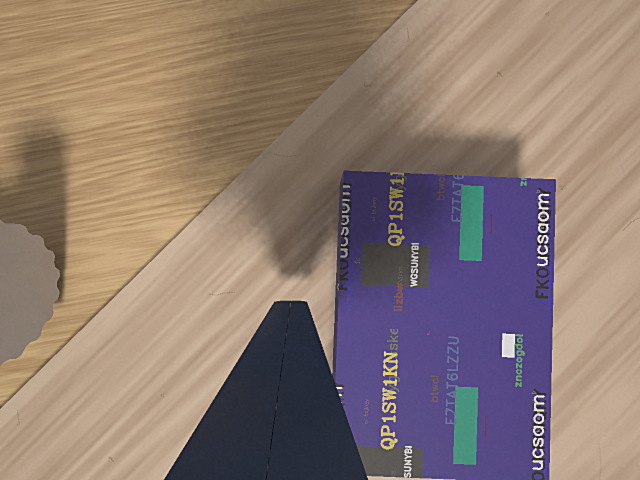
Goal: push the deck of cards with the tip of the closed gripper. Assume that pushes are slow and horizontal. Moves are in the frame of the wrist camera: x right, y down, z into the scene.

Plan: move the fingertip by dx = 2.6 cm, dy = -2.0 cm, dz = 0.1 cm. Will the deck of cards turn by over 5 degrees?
Yes.
